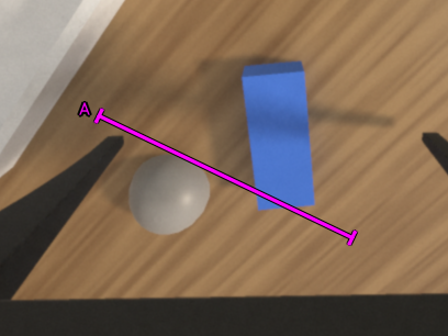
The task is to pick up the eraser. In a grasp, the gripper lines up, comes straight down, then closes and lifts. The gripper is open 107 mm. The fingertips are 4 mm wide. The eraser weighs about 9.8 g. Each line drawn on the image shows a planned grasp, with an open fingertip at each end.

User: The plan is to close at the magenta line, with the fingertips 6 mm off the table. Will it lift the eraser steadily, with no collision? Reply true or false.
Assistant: false
